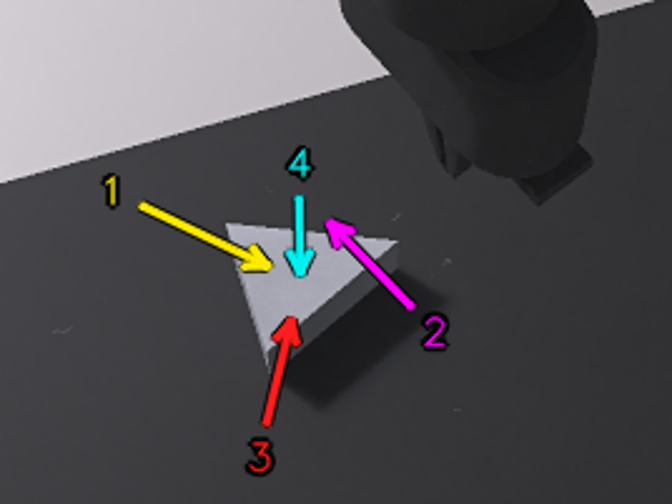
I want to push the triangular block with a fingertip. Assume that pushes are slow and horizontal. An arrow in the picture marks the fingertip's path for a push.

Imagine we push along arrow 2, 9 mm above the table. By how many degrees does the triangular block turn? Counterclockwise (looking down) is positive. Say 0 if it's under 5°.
49
